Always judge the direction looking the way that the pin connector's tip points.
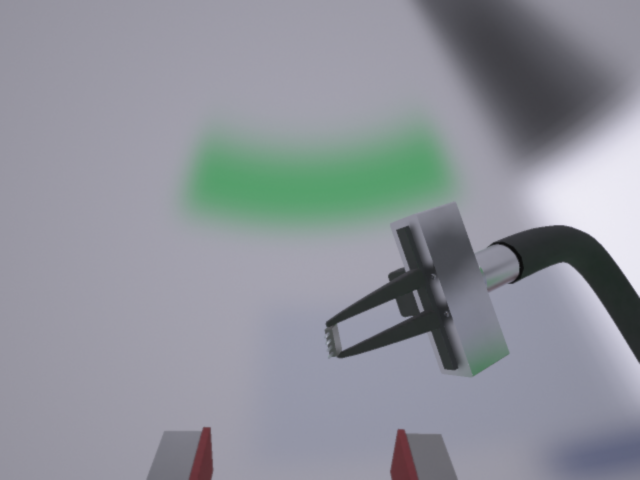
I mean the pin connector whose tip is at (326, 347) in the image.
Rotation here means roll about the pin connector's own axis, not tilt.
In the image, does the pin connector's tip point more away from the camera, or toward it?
Toward
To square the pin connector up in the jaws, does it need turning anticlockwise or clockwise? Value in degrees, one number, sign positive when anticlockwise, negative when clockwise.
-8
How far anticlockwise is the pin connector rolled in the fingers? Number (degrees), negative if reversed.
8
